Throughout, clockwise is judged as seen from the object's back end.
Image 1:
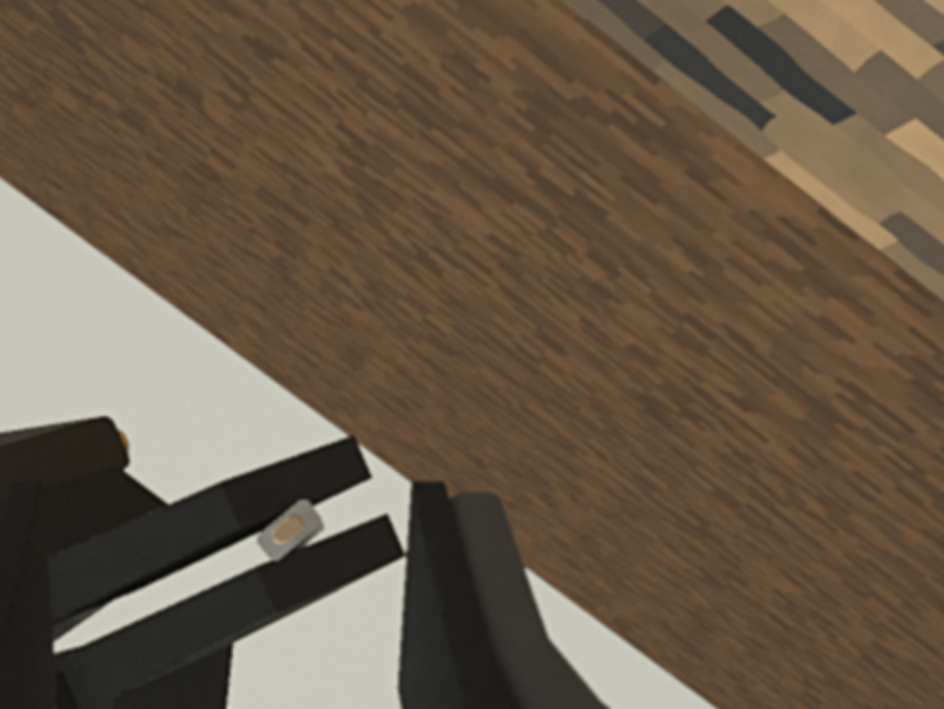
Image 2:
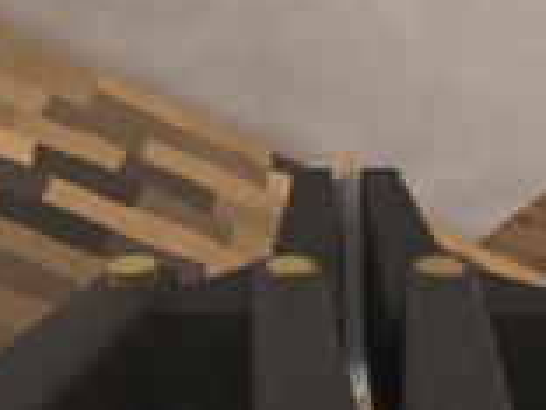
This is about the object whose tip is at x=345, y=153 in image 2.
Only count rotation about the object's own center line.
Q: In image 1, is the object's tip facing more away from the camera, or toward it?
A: toward
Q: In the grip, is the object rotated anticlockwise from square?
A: no
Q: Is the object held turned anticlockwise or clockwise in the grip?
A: clockwise
